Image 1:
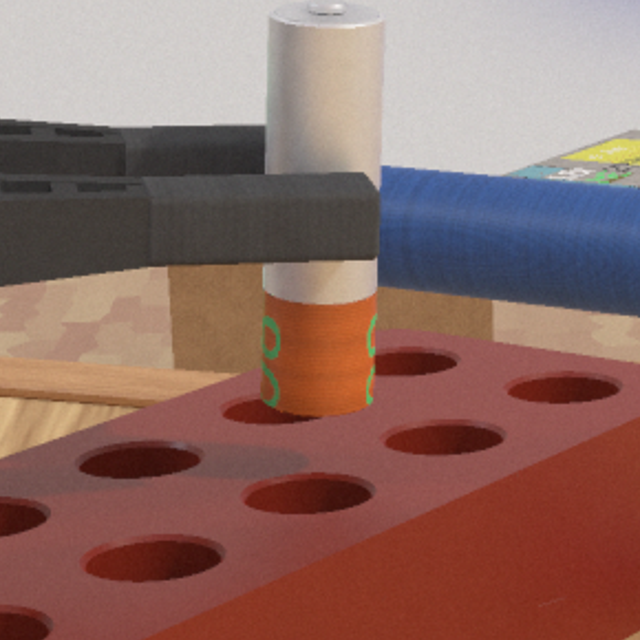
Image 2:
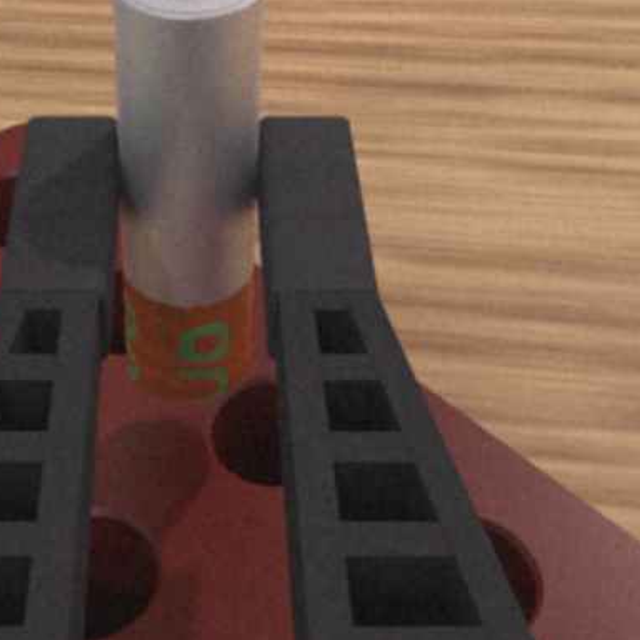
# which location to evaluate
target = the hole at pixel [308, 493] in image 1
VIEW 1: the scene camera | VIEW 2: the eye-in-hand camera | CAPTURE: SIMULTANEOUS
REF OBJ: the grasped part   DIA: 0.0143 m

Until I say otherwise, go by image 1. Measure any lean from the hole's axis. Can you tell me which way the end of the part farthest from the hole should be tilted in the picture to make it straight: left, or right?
Left
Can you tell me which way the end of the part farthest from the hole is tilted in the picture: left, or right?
Right
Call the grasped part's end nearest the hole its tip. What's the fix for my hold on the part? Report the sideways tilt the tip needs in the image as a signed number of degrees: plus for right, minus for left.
4°
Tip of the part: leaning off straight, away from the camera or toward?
Away
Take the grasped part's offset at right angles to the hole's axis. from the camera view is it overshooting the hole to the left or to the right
to the right
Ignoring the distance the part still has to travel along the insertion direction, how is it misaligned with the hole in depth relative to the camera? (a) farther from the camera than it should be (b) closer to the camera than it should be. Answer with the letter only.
a
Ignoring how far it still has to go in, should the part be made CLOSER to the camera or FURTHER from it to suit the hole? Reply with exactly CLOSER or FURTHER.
CLOSER
